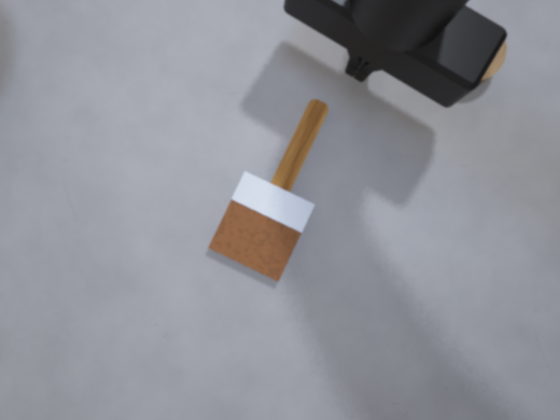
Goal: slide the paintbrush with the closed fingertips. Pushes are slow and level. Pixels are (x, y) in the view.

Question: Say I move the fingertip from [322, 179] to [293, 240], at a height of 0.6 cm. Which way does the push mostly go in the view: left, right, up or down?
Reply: down

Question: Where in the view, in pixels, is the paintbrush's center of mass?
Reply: [273, 200]

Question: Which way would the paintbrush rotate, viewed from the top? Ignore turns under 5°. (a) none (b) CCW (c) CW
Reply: c
